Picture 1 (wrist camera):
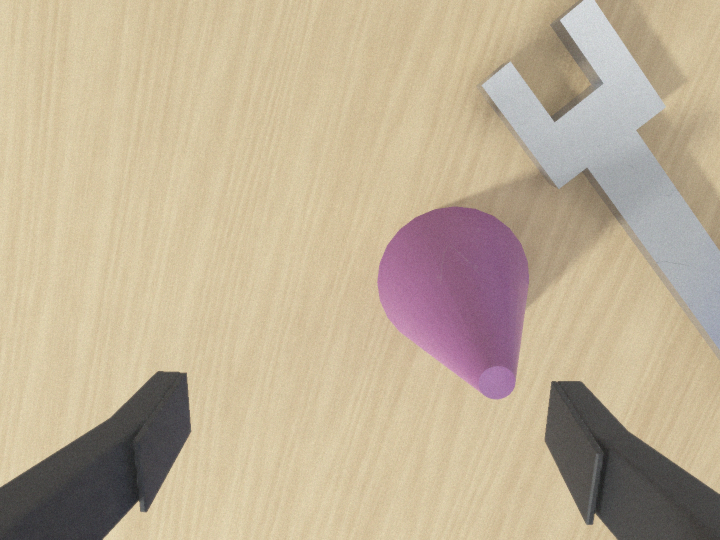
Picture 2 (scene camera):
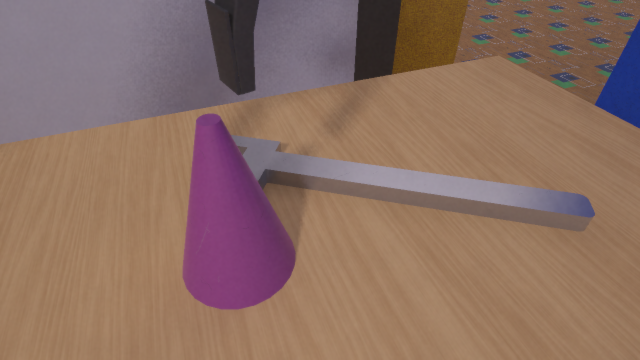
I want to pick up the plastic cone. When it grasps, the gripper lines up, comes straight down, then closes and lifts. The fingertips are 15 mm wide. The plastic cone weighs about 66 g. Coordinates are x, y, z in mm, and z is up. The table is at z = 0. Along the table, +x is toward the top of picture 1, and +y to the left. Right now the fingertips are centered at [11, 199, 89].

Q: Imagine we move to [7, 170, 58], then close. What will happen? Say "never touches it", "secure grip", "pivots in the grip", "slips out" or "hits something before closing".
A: secure grip
